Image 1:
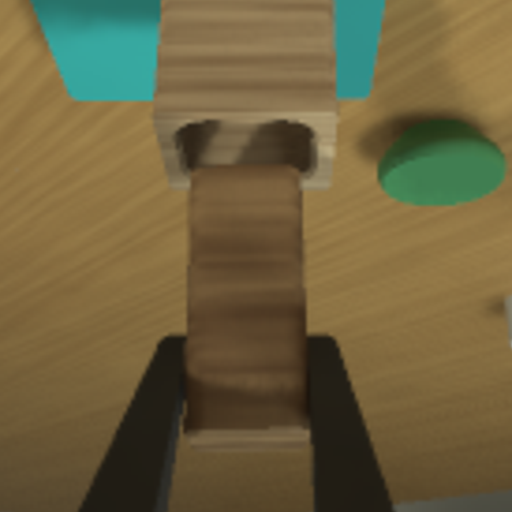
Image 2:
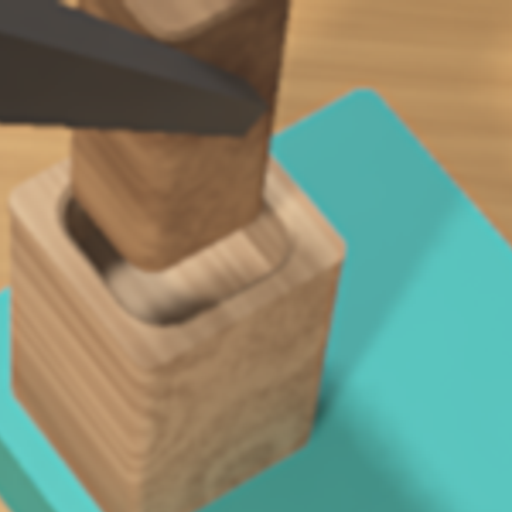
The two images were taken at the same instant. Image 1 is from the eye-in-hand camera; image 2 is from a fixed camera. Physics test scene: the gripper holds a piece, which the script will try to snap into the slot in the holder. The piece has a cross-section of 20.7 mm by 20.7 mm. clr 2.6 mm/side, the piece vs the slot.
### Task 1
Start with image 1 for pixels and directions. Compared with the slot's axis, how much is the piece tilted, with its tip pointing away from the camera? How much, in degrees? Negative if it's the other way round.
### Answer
-2

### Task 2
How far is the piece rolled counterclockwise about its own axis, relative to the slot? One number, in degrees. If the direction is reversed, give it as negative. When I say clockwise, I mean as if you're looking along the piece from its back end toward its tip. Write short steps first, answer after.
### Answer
Across its tip, its midline runs from [196, 187] to [296, 184]
Matched to the slot, that would run from [196, 187] to [296, 184]
So it's rolled about 0°
=> 0

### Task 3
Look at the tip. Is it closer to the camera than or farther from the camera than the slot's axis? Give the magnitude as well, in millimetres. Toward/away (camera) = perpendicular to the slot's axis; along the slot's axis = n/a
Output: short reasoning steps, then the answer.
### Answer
Image 1: tip at [246, 185], slot at [247, 154]
Image 2: tip at [165, 197], slot at [176, 223]
Let g be the gap along the axis, d the offset away from image 1's camera, and s the offset to the right in image 1
s ≈ -0.1 mm
In image 1 it looks 6.0 mm out along the axis: 0.89 g + 0.46 d = 6.0
In image 2 it looks -1.8 mm across the axis (right is positive): 0.8 d - 0.59 s = -1.8
Solving: g = 7.9 mm, d = -2.3 mm
=> 2.3 mm closer
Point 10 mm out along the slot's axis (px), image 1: [246, 200]
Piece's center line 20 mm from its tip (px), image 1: [247, 286]
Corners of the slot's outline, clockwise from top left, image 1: [176, 123], [314, 122], [310, 182], [189, 182]
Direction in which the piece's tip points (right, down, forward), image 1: [-0.02, -0.89, 0.46]
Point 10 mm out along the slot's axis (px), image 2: [180, 180]
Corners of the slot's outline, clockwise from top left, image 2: [45, 201], [199, 114], [308, 245], [152, 336]
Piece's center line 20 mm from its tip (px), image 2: [174, 99]
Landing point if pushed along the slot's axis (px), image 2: [162, 231]
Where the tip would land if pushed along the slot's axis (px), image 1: [247, 149]

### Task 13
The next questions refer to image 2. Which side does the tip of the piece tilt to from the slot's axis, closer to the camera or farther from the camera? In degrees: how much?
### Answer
2 degrees closer
